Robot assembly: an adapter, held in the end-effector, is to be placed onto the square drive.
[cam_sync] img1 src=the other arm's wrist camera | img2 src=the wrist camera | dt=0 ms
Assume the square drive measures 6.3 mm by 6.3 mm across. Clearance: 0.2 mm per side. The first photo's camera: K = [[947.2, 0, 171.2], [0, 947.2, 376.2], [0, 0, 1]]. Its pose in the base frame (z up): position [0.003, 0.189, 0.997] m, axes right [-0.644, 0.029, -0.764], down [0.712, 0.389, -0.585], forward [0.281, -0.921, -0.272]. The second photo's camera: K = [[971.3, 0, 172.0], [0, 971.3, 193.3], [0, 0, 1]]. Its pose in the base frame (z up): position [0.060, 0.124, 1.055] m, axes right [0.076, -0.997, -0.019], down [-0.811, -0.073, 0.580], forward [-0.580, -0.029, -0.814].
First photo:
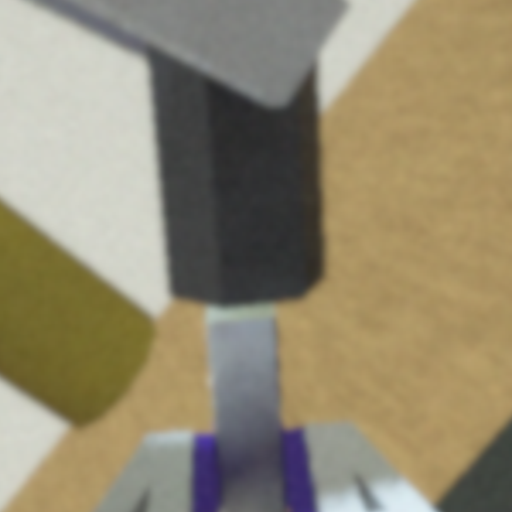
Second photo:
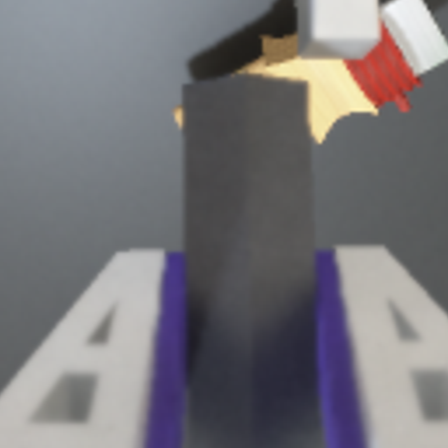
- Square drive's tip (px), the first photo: (240, 310)
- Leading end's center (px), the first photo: (248, 289)
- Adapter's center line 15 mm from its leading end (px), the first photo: (236, 98)
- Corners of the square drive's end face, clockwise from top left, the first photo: (206, 304), (273, 299), (277, 317), (205, 322)
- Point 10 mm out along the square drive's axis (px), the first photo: (233, 201)
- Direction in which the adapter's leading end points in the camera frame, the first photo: [0.09, 0.94, 0.32]
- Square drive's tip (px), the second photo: (338, 49)
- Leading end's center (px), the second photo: (245, 91)
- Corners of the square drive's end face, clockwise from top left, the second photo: (314, 37), (381, 39), (360, 60), (297, 58)
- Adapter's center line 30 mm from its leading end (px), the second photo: (253, 419)
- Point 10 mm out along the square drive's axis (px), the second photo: (342, 152)
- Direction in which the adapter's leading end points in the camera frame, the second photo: [-0.01, -0.99, 0.16]
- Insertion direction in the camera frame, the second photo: [-0.01, -0.99, 0.16]
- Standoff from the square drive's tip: 4.1 mm
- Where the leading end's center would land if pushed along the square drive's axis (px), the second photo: (244, 49)
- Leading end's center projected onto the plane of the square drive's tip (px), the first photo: (251, 337)
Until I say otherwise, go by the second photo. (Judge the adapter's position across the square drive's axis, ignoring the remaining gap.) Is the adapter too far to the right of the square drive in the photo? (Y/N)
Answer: N
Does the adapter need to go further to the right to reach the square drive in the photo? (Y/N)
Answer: Y
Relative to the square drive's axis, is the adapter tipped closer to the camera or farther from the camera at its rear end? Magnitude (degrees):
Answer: 0°
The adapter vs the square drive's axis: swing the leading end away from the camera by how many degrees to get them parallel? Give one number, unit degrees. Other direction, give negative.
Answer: 0
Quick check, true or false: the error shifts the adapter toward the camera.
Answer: True
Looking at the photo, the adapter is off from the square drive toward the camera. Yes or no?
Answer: Yes
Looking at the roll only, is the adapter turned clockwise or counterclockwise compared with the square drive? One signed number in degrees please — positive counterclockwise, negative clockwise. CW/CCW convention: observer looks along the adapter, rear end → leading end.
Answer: 11
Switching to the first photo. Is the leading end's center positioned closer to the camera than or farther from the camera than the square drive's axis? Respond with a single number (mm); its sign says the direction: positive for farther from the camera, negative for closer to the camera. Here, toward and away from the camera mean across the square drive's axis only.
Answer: -8.9
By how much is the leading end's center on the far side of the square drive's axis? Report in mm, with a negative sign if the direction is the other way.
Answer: -8.9
